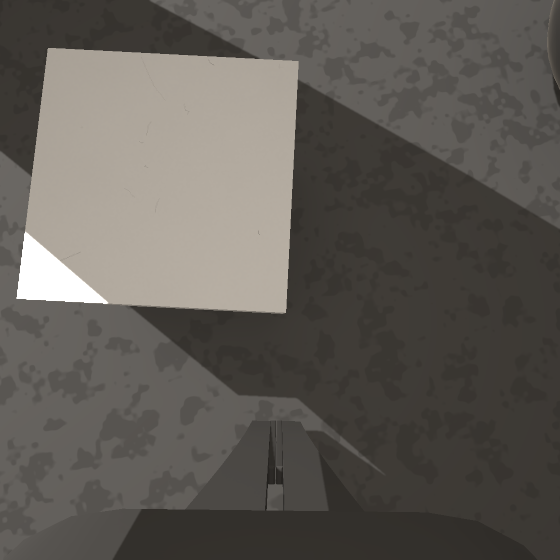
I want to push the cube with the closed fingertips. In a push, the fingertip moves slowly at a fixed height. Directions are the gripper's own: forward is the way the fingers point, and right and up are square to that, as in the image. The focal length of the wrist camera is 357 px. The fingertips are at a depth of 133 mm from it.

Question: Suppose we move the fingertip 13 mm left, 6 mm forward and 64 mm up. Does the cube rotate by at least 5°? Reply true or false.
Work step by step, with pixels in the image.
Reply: The push goes from (276, 426) to (244, 255).
In the image, it goes mostly up.
The center of mass is at (193, 212). Projected to the push's height, it's at (205, 227).
The push's line passes right of the center of mass.
Pushing up, right of the center of mass, turns it counterclockwise.
Answer: true
